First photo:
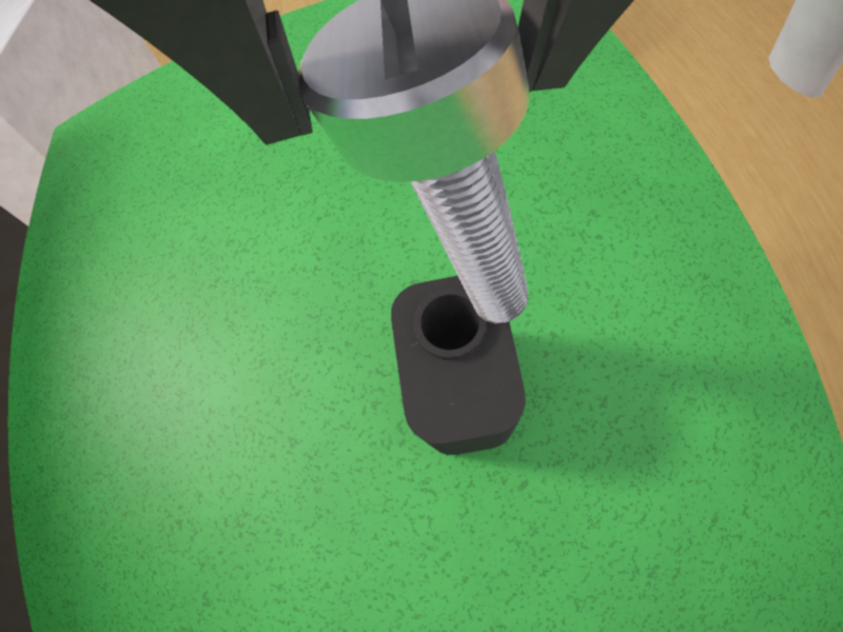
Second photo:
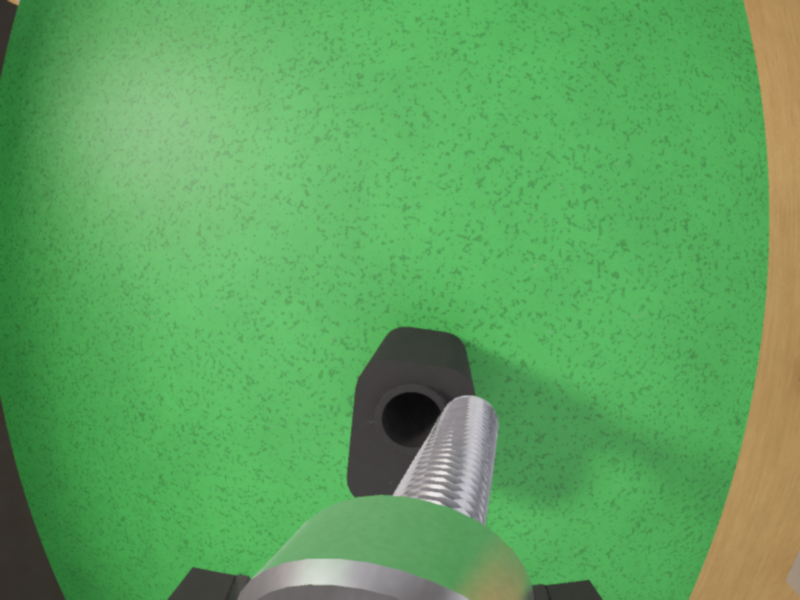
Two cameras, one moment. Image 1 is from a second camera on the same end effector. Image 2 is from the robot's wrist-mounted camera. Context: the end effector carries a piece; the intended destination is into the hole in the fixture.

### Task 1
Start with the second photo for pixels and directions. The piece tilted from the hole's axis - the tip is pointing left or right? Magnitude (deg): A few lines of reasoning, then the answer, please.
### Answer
Tip at (469, 422)
50 mm back along its center line: (447, 487)
If it were straight, that would be at (479, 502)
The difference has a component of 33.0 px left
At about 4.34 px/mm, that's 33.0 / 4.34 = 7.6 mm
Its back end leans asin(7.6 / 50) = 9° that way, so its tip points right
=> 9° right

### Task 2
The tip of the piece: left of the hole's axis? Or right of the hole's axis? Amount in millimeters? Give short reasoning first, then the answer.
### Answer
Tip at (469, 422), hole at (411, 420)
Gap along the axis ≈ 3.9 mm
Pushed straight in, it lands at (468, 418)
Its miss has a component of 56.8 px right
Scale that way ≈ 2.92 px/mm
Offset = 56.8 / 2.92 = 19.5 mm
=> 19.5 mm right

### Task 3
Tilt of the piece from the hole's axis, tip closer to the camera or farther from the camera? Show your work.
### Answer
If it were straight, the piece would be seen about 23° from end-on
It's seen about 19° from end-on
Its back end leans 23 - 19 = 4° closer to the camera, so its tip points farther from the camera
=> Farther

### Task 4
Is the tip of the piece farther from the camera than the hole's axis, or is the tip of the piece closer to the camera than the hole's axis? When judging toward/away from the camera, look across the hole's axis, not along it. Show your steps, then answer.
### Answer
The second photo: tip at (469, 422), hole at (411, 420)
The first photo: tip at (501, 298), hole at (450, 321)
Let g be the gap along the axis, d the offset away from the second photo's camera, and s the offset to the right in the second photo
s ≈ 19.5 mm
In the second photo it looks -2.6 mm out along the axis: 0.38 g + 0.91 d - 0.15 s = -2.6
In the first photo it looks 4.4 mm out along the axis: 0.34 g - 0.93 d + 0.09 s = 4.4
Solving: g = 4.1 mm, d = -1.3 mm
=> Closer
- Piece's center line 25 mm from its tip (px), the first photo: (489, 265)
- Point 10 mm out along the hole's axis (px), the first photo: (447, 311)
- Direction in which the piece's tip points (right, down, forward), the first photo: [0.28, 0.36, 0.89]
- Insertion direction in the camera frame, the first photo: [0.12, 0.35, 0.93]
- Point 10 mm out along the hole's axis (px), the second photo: (409, 431)
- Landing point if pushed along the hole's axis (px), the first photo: (500, 302)
